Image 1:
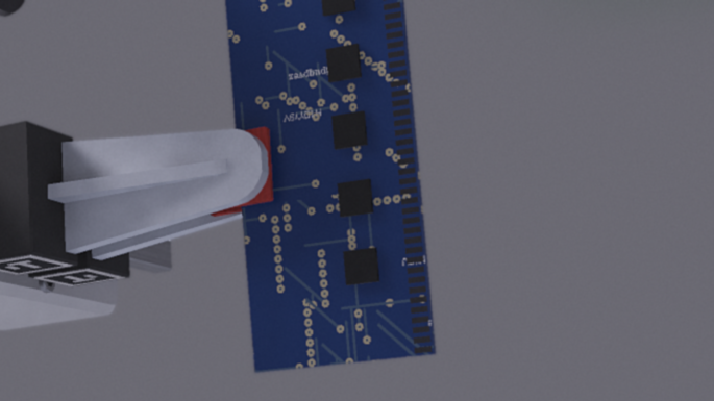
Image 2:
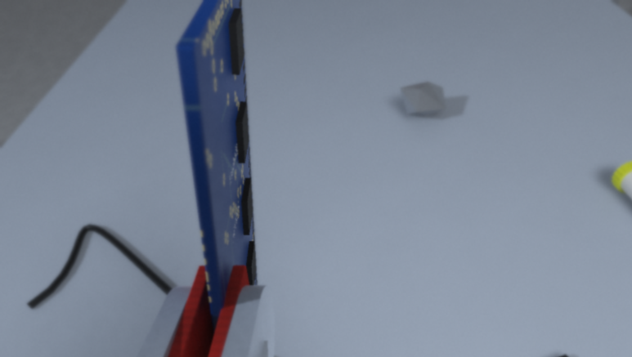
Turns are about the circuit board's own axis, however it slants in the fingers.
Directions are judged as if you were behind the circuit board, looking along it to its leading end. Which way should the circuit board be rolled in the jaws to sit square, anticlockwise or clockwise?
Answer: Anticlockwise
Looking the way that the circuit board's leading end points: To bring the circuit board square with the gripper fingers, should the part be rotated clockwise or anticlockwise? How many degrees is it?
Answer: 4.4° anticlockwise
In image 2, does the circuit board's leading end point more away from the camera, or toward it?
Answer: Away
